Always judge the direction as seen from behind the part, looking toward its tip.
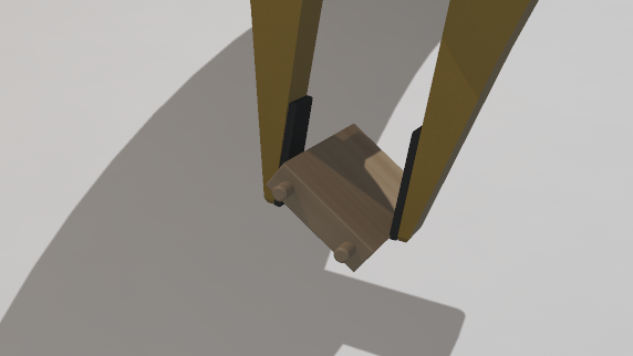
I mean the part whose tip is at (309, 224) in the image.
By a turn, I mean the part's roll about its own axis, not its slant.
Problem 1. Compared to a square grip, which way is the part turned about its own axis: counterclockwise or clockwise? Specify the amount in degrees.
31° counterclockwise
